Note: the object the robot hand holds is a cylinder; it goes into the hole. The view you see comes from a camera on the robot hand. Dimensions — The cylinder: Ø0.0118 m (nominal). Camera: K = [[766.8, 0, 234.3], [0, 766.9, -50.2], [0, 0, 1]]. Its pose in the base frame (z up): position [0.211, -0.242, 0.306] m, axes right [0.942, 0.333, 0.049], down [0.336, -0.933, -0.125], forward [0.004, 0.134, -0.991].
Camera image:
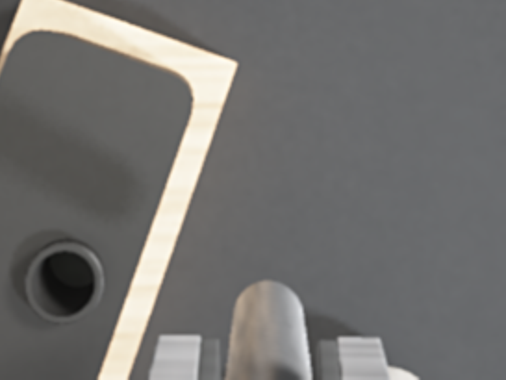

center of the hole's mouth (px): (63,283)
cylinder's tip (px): (268,317)
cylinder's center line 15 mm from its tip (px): (268,351)
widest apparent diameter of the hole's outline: 67 px
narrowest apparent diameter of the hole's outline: 63 px
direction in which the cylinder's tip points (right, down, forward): [0.04, 0.13, 0.99]
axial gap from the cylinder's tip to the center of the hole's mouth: 21.3 mm
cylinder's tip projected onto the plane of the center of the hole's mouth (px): (258,279)
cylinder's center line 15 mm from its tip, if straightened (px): (277,351)
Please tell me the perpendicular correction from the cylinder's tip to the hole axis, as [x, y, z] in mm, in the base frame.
[-35.9, -12.9, 0.0]
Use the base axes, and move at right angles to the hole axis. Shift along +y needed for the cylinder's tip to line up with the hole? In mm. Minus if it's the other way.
-12.9
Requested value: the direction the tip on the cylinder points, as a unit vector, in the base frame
[0.09, 0.03, -1.00]
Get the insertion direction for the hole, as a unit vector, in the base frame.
[0.00, 0.00, -1.00]
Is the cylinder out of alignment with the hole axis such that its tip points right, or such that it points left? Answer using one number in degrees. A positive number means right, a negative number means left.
5
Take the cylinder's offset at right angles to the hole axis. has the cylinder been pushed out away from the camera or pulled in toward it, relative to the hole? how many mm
pulled in toward the camera, 5.7 mm
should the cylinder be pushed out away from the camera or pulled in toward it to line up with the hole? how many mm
pushed out away from the camera, 5.7 mm
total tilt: 5 deg
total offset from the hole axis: 38.2 mm
